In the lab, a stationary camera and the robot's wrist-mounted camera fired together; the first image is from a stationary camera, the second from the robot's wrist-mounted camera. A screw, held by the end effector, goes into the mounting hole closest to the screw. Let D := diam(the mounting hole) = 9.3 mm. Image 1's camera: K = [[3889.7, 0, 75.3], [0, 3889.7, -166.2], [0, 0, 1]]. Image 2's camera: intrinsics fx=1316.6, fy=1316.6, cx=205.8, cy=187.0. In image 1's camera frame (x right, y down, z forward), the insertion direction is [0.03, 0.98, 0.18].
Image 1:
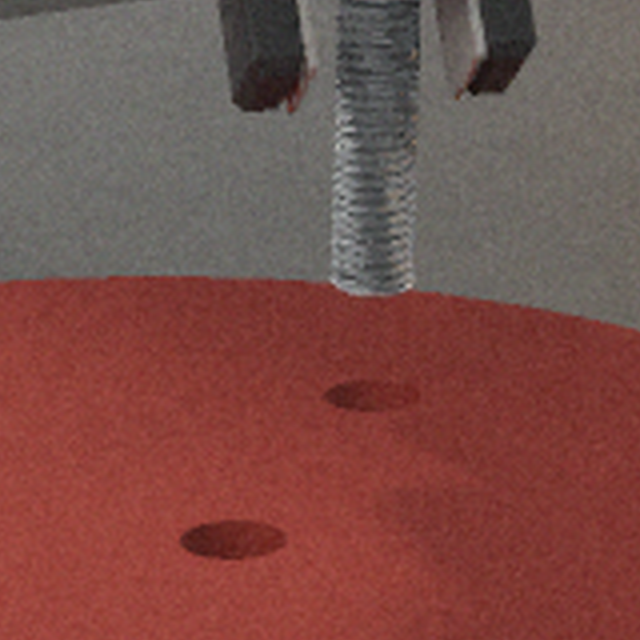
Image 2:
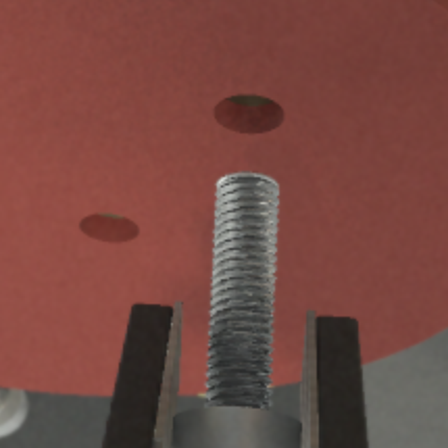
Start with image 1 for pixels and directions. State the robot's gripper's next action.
Tilt the screw's tail end 2° to the left and 5° away from the viewer, pivoting on its tip. Move the screw 1 mm toward the viewer. Then slide it straight in.
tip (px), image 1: x=372, y=283
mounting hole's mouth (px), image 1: x=372, y=395
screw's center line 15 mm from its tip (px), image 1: x=375, y=133
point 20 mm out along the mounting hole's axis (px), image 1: x=367, y=190
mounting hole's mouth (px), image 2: x=249, y=114
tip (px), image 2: x=247, y=183
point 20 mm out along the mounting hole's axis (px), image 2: x=240, y=251
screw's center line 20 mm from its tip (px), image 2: x=241, y=336
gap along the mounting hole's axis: 11 mm
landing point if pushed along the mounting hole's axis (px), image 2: x=252, y=111
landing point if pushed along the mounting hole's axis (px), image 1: x=374, y=392
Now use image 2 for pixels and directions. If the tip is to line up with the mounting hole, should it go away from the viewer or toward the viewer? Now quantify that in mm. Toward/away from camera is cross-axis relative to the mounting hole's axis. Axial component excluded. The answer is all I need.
1 mm away
